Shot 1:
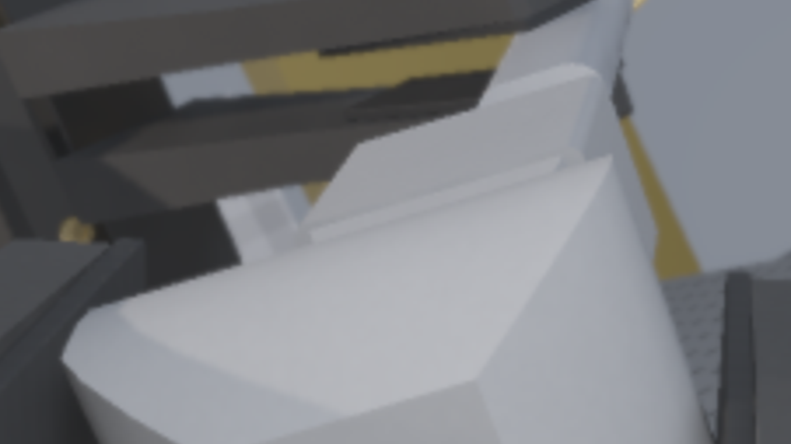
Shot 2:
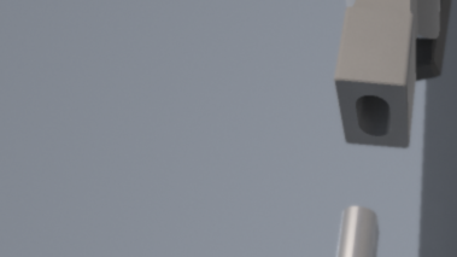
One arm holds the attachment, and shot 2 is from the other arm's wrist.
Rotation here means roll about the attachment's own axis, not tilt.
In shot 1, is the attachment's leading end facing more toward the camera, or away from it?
Away
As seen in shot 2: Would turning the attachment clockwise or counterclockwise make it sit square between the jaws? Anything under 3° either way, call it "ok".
Counterclockwise
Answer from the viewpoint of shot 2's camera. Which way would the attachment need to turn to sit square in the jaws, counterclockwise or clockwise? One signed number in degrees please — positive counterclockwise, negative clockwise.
21
